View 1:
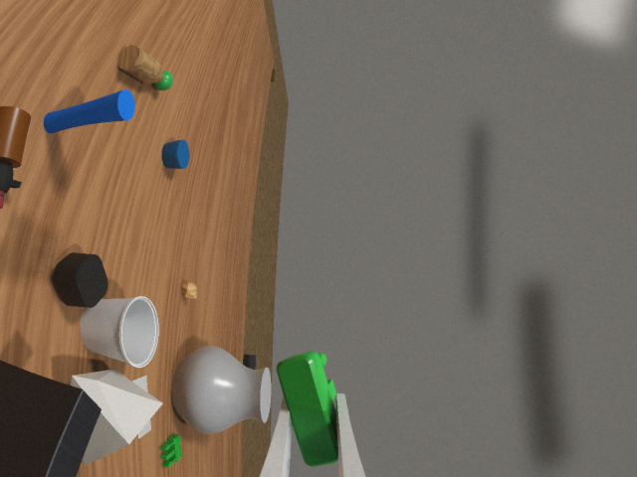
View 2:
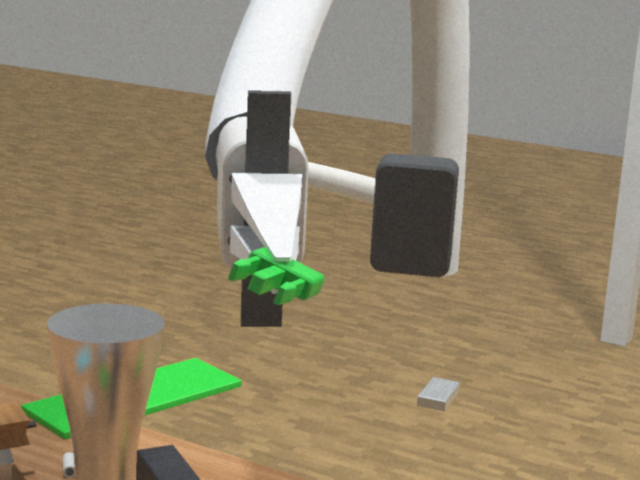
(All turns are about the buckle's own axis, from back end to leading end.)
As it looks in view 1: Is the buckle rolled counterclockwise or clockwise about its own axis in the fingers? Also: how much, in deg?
16° counterclockwise
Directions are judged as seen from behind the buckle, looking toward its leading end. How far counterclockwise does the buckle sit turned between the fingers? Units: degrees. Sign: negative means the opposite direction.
+16
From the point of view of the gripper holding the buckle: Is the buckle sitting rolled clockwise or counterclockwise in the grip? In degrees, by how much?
16° counterclockwise
